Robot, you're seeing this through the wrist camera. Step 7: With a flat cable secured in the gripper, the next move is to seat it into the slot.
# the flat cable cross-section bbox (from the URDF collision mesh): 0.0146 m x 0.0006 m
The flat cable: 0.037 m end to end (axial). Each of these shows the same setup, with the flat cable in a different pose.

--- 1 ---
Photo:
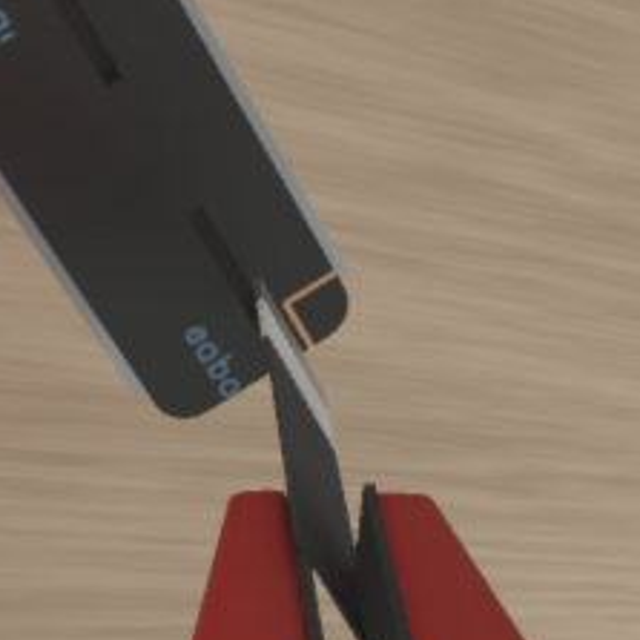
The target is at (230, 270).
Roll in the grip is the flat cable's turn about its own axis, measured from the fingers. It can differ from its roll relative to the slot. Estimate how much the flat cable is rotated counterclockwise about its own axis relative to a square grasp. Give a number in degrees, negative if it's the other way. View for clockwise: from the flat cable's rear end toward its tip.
29.1
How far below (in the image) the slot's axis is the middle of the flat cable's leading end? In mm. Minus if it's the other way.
3
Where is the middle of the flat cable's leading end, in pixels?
(289, 336)

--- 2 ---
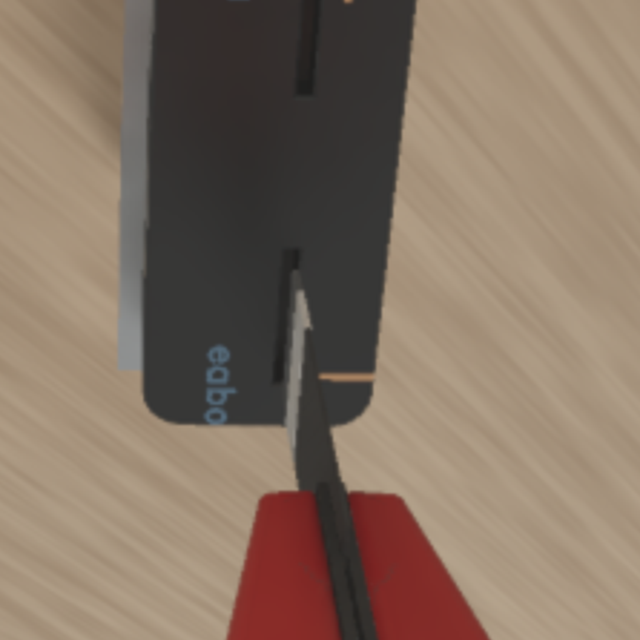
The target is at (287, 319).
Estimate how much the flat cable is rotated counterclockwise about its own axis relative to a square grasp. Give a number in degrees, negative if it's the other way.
0.0
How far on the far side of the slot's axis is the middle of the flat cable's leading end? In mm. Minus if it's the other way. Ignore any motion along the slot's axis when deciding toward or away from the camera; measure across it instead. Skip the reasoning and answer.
0
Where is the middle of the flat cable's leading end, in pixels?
(290, 336)

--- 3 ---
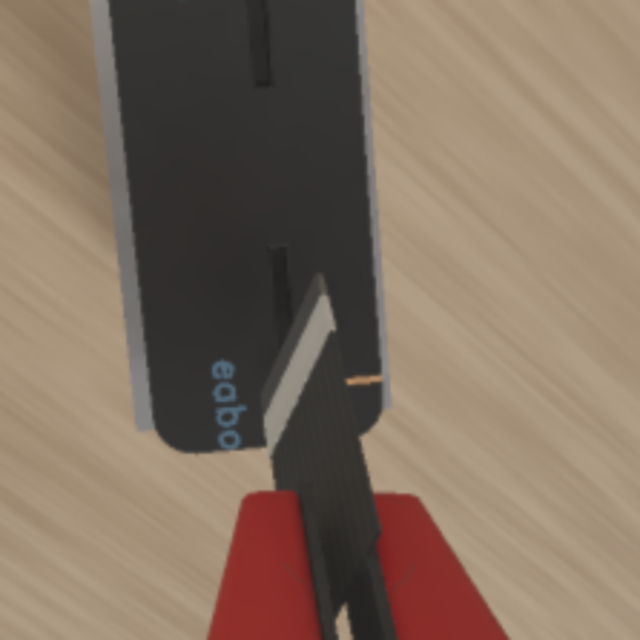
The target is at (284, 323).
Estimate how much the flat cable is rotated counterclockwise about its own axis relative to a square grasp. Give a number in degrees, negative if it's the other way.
-17.7
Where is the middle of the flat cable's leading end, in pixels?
(290, 336)

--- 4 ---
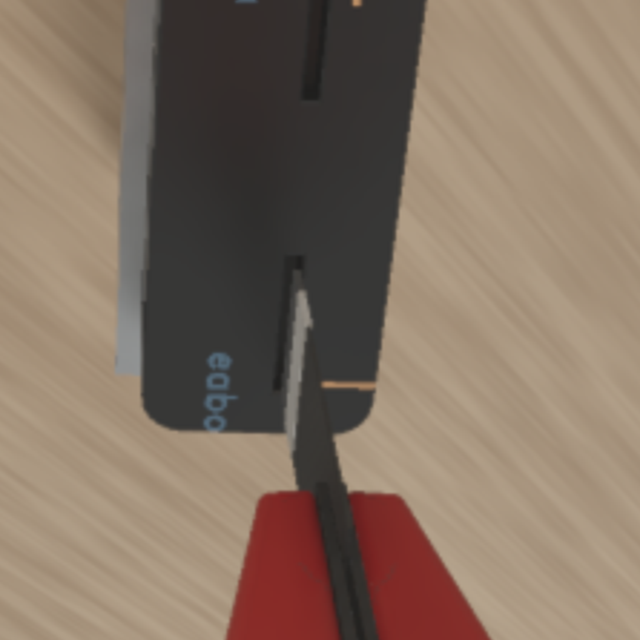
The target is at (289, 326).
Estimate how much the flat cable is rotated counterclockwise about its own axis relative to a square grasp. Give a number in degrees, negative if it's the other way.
-0.8
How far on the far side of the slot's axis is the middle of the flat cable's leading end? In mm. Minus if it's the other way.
0
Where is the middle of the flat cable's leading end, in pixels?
(290, 335)

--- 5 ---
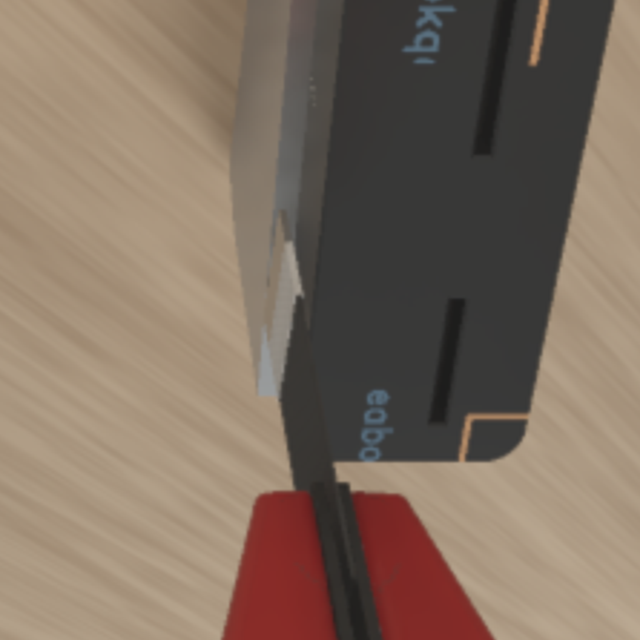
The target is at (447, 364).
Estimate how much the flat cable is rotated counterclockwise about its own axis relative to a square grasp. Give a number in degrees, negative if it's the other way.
-0.6
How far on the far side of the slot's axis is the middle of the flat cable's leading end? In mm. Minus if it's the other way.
-18
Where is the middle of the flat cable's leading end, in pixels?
(274, 264)

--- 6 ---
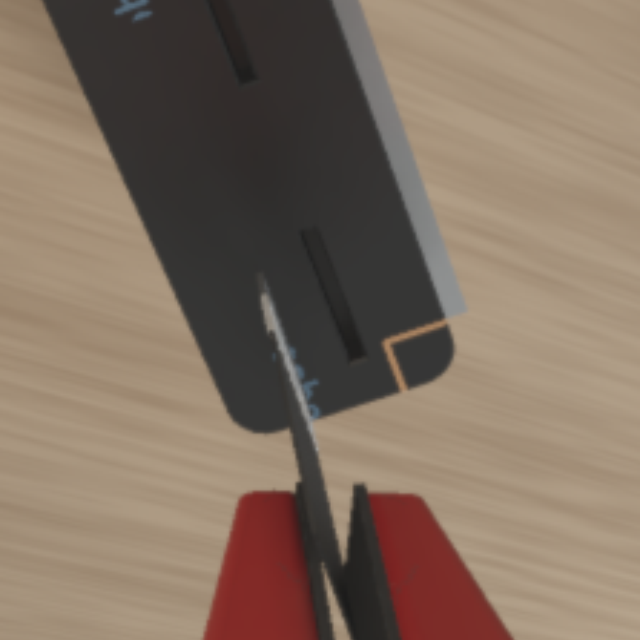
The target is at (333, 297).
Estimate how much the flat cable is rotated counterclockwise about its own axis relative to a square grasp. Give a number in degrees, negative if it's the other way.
20.3
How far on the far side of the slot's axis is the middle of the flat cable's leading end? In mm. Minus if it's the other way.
3
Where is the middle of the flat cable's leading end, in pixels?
(280, 334)
